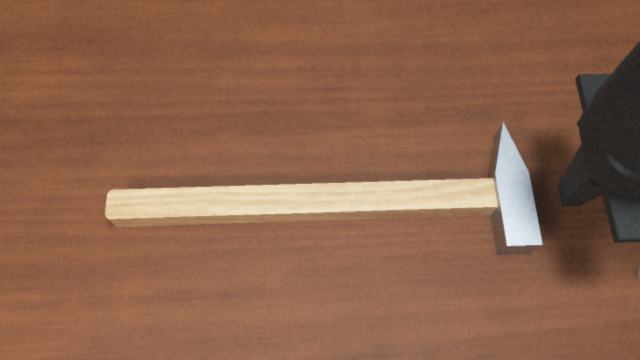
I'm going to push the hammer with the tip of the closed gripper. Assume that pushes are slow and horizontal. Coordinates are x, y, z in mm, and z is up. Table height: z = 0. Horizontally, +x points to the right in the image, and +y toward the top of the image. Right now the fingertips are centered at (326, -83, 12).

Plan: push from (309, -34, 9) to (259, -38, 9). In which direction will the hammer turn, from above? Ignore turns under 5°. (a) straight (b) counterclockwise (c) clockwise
b
